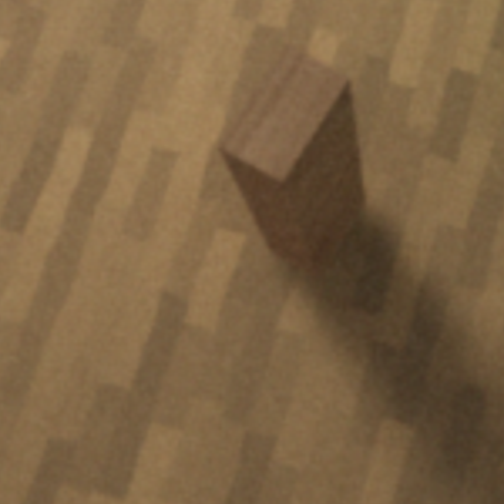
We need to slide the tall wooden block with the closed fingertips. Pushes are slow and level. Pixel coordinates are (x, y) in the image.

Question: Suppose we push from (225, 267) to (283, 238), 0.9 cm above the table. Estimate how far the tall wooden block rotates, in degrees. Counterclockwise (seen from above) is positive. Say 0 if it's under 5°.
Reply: 0
